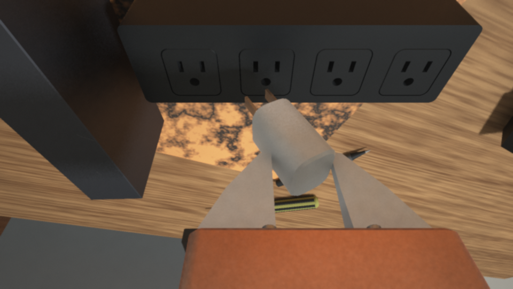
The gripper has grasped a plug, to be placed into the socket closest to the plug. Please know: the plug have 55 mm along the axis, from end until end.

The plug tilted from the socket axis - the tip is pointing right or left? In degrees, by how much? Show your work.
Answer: Tip at [256, 103]
50 mm back along its center line: [307, 168]
If it were straight, that would be at [256, 179]
The difference has a component of 52.4 px right
At about 2.18 px/mm, that's 52.4 / 2.18 = 24.0 mm
Its tail end leans asin(24.0 / 50) = 29° that way, so its tip points left
So: left, 29°

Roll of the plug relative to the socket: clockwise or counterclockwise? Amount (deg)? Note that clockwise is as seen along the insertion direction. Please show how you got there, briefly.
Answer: Across its tip, its midline runs from [244, 107] to [266, 99]
Matched to the socket, that would run from [244, 107] to [266, 99]
So it's rolled about 0°
So: 0°

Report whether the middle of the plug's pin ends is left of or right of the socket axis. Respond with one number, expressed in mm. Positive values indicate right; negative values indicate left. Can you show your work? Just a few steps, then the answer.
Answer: Tip at [256, 103], socket at [266, 74]
Gap along the axis ≈ 21.0 mm
Pushed straight in, it lands at [256, 80]
Its miss has a component of 10.2 px left
Scale that way ≈ 1.65 px/mm
Offset = 10.2 / 1.65 = 6.2 mm
So: -6.2

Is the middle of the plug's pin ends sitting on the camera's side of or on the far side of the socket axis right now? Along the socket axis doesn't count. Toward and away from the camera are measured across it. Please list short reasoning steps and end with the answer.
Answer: Tip at [256, 103], socket at [266, 74]
Gap along the axis ≈ 21.0 mm
Pushed straight in, it lands at [256, 80]
Its miss has a component of 5.7 px away from the camera
Scale that way ≈ 1.35 px/mm
Offset = 5.7 / 1.35 = 4.2 mm
So: far side
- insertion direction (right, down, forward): [0.00, -0.78, 0.62]
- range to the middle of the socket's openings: 17.1 cm
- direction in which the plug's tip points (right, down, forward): [-0.48, -0.68, 0.55]
